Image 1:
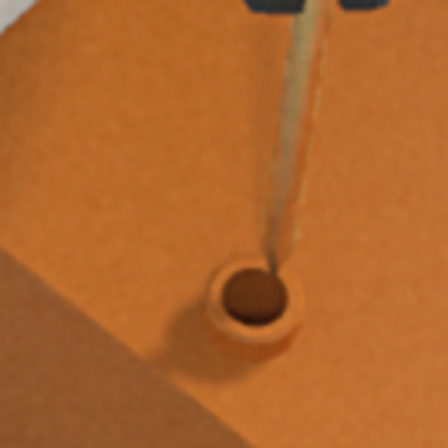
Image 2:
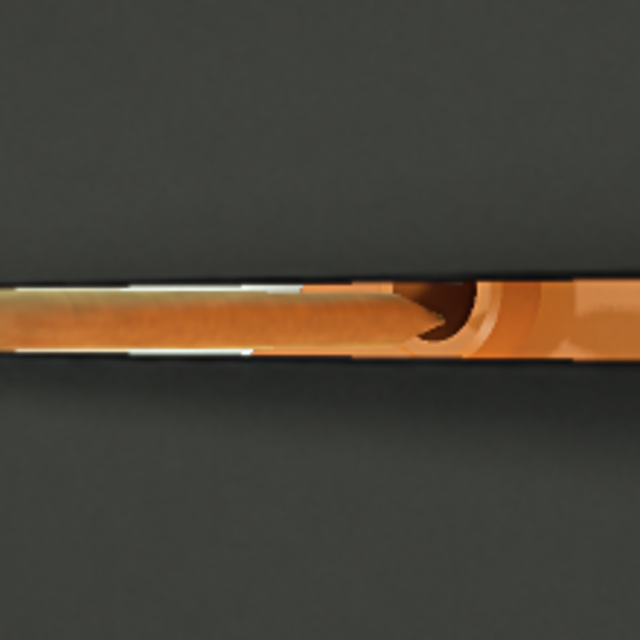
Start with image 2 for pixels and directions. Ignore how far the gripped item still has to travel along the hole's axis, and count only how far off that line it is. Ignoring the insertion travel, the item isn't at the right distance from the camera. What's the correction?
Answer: Move it farther from the camera.

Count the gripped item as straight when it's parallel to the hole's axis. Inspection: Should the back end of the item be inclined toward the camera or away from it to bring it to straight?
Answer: The back end should be inclined 3° away from the camera.

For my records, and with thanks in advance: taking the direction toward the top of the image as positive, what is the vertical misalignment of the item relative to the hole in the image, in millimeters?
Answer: -1.7 mm

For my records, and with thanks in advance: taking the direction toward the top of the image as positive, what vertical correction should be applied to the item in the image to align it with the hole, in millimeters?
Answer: +1.7 mm

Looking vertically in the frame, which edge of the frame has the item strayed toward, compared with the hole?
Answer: The bottom edge
